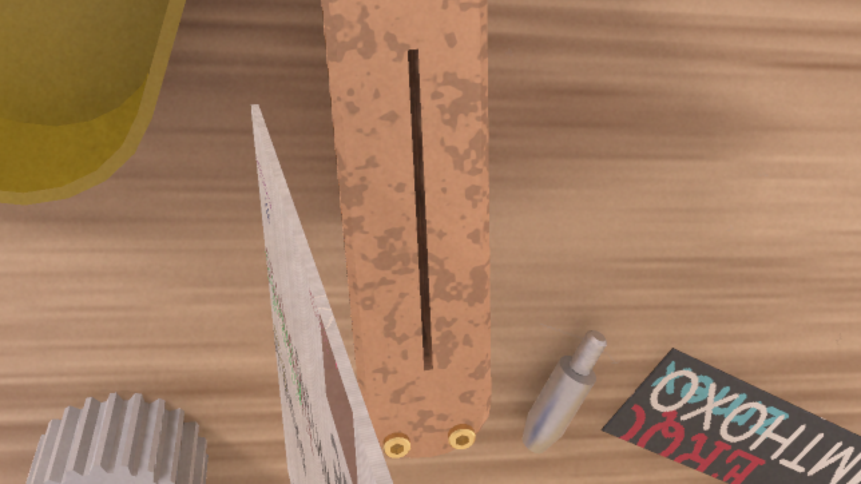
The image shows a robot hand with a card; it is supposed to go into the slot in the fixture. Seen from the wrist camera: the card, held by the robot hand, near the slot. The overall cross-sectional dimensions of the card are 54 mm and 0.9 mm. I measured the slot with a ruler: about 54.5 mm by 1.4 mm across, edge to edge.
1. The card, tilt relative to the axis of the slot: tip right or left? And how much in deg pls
9 degrees left
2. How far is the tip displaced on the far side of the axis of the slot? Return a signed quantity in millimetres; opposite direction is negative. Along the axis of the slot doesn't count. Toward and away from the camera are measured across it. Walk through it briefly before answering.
Tip at [273, 299], slot at [421, 224]
Gap along the axis ≈ 12.7 mm
Pushed straight in, it lands at [275, 243]
Its miss has a component of 1.9 px away from the camera
Scale that way ≈ 5.87 px/mm
Offset = 1.9 / 5.87 = 0.3 mm
Answer: 0.3
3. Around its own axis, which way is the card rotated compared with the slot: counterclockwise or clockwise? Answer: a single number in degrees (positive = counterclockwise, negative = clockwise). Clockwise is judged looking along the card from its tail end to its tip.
-2
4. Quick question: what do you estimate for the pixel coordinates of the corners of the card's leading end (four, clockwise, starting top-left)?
[251, 115], [259, 114], [293, 458], [286, 460]
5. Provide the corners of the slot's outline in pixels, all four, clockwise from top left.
[407, 56], [418, 55], [432, 365], [423, 366]
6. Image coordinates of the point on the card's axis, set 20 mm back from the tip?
[297, 392]
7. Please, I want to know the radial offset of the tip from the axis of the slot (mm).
21.0
